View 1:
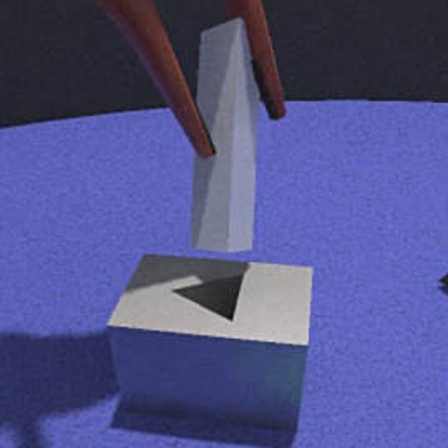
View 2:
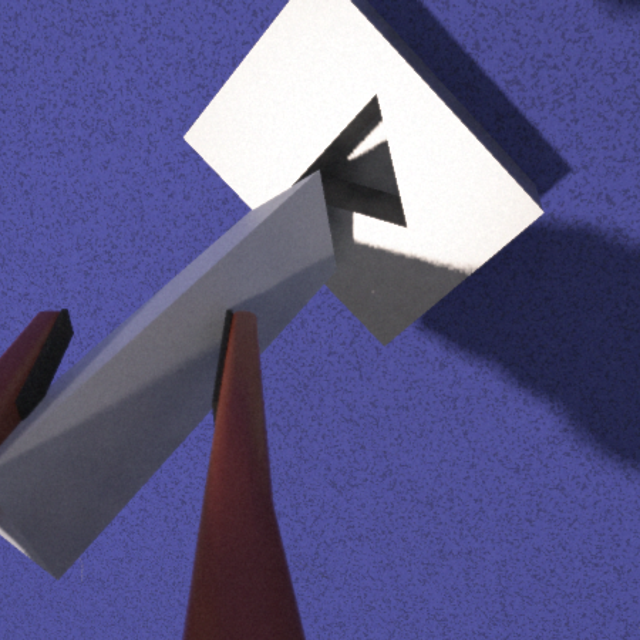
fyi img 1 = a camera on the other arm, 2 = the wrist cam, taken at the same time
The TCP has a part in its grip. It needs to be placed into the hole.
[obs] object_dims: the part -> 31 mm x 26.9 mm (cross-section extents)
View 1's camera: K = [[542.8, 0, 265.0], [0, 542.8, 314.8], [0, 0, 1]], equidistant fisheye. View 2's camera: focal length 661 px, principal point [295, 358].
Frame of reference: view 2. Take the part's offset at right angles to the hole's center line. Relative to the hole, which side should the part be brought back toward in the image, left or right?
Right
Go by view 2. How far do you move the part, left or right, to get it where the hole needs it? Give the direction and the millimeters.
12.0 mm right
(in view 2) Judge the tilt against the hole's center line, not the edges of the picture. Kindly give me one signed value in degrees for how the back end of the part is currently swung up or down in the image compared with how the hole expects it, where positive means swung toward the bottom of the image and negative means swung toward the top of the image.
+21°
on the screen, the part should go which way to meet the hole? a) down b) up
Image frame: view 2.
b
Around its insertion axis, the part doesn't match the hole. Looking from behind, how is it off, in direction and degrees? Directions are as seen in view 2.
Clockwise by 14°
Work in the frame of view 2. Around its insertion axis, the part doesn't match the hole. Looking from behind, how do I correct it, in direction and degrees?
Counter-clockwise by 14°
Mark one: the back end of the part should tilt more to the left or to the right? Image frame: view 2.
right
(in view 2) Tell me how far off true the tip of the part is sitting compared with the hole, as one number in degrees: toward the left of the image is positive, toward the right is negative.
-17°
